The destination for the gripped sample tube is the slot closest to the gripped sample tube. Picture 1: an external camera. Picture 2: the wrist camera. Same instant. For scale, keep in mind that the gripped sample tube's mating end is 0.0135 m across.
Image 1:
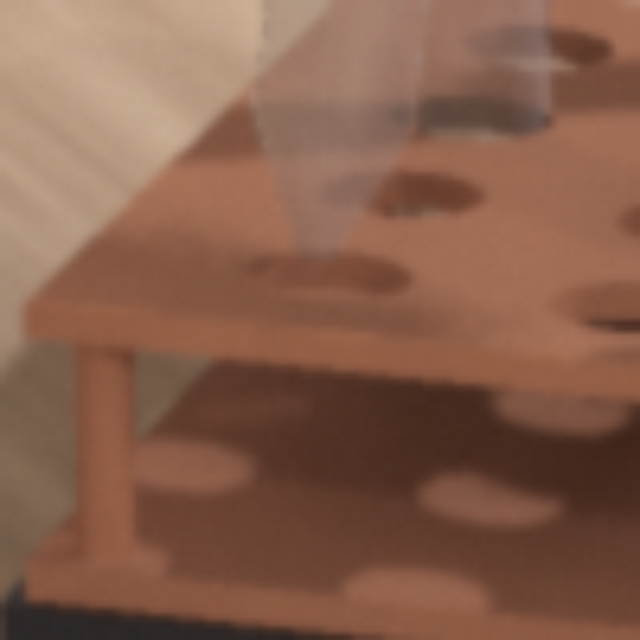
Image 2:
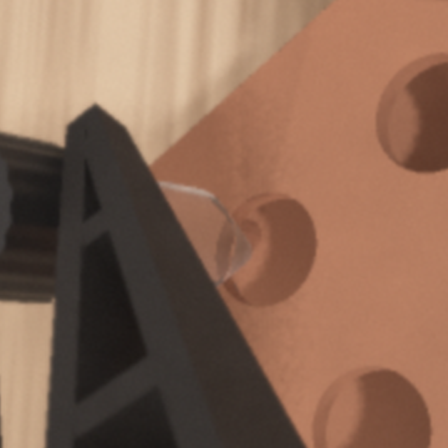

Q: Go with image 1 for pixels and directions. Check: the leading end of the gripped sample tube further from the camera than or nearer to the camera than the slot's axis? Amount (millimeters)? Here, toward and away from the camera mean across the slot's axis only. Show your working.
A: Image 1: tip at x=316, y=252, slot at x=326, y=275
Image 2: tip at x=241, y=251, slot at x=264, y=249
Let g be the gap along the axis, d the offset away from image 1's camera, and s the offset to the right in image 1
s ≈ -0.9 mm
In image 1 it looks 1.9 mm out along the axis: 0.96 g + 0.28 d = 1.9
In image 2 it looks 1.4 mm across the axis (down is positive): -0.94 d + 0.34 s = 1.4
Solving: g = 2.5 mm, d = -1.8 mm
So: nearer, 1.8 mm
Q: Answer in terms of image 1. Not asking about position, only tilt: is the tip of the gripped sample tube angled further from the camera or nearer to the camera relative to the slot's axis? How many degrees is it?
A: further, 5 degrees
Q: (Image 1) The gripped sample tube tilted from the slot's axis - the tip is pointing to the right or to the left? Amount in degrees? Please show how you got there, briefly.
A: Tip at x=316, y=252
20 mm back along its center line: x=342, y=30
If it were straight, that would be at x=319, y=22
The difference has a component of 24.0 px to the right
At about 11.95 px/mm, that's 24.0 / 11.95 = 2.0 mm
Its tail end leans asin(2.0 / 20) = 6° that way, so its tip points to the left
So: left, 6 degrees
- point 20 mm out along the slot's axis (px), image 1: x=329, y=46
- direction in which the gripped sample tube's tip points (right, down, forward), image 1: [-0.18, 0.86, 0.48]
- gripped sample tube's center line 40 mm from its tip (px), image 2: x=34, y=222
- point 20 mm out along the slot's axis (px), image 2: x=172, y=213
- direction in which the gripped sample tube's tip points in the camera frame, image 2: [0.66, 0.12, 0.74]
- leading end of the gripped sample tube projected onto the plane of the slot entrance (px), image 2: x=251, y=255
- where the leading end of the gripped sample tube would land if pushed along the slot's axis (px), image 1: x=315, y=281
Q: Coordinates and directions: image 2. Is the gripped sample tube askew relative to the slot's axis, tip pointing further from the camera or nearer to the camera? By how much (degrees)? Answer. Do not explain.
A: further, 4 degrees
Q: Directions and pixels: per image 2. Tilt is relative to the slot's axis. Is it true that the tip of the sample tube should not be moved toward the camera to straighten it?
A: No
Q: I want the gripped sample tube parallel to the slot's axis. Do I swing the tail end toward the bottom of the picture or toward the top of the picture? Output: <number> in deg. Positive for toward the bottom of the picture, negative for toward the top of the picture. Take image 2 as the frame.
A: -7
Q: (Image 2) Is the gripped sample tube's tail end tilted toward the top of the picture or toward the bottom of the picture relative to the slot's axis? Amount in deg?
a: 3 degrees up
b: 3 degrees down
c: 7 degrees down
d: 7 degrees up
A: c
